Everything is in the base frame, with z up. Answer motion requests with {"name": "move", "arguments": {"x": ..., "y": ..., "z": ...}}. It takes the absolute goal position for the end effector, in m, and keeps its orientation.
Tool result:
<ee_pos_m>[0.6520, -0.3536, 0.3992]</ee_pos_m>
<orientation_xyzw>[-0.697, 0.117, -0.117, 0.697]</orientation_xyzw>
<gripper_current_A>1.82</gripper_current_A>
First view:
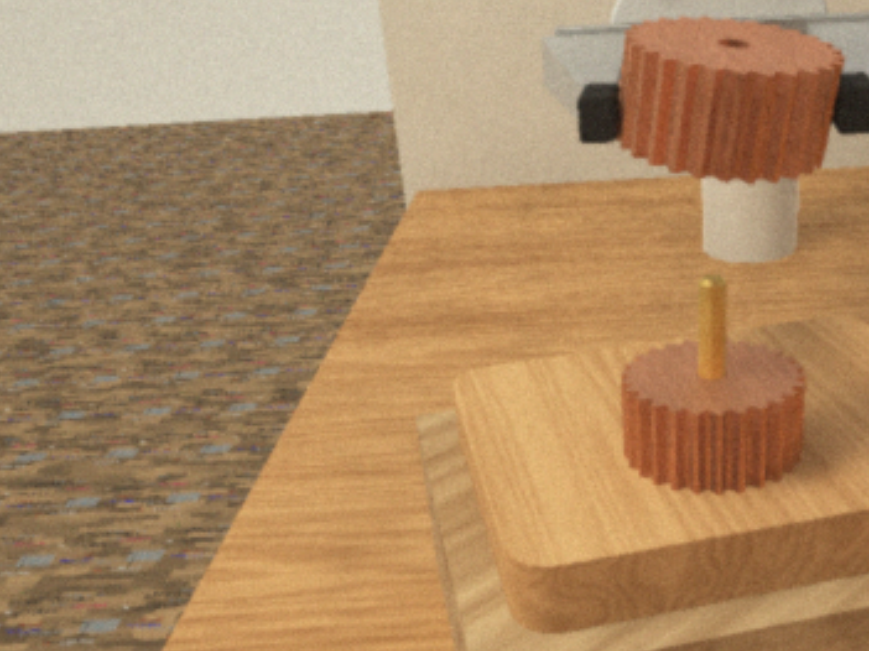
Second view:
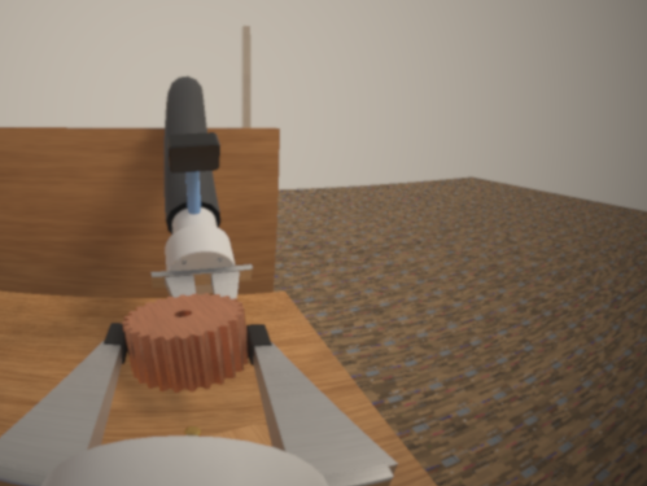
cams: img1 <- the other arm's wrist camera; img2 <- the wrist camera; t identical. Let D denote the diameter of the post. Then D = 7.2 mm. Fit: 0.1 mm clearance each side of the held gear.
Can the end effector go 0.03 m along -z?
{"name": "move", "arguments": {"x": 0.6520, "y": -0.3536, "z": 0.3692}}
